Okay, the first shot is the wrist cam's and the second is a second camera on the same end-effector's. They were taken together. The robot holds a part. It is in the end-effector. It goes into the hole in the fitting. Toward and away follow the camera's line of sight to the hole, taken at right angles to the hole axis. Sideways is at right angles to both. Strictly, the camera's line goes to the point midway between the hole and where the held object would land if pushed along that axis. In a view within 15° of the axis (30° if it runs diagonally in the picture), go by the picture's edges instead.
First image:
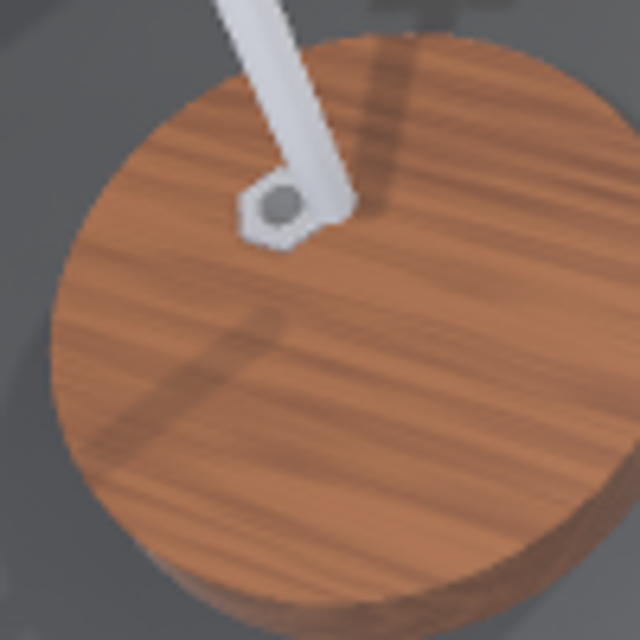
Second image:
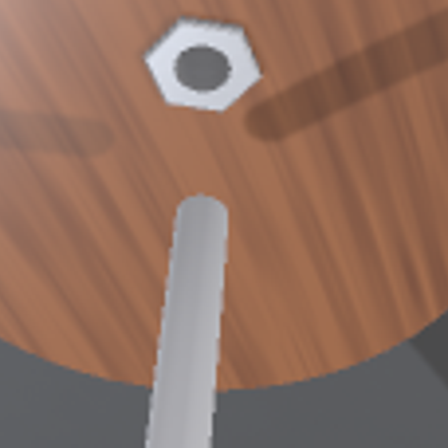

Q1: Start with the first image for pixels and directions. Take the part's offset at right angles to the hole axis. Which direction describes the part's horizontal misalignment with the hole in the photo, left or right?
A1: Right
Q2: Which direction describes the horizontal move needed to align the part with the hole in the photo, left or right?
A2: Left
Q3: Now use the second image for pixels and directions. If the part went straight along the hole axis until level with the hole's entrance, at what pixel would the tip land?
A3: (207, 158)
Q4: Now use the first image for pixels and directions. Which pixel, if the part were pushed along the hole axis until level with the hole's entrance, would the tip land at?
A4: (351, 254)
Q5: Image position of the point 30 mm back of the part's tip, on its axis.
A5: (269, 55)
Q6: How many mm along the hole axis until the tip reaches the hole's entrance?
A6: 12.1 mm
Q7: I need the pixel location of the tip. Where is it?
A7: (332, 204)
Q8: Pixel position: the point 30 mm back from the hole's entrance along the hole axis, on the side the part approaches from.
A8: (224, 71)
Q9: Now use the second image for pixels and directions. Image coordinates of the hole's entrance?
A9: (202, 68)
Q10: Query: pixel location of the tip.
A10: (202, 215)
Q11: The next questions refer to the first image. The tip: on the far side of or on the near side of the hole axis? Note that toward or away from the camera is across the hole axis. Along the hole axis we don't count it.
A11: Near side
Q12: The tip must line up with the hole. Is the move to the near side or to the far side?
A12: Far side
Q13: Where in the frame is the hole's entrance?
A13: (281, 205)
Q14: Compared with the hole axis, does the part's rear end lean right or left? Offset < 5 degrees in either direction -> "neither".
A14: neither
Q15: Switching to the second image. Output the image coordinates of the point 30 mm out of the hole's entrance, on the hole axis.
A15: (188, 219)
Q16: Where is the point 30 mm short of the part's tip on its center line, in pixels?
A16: (183, 392)
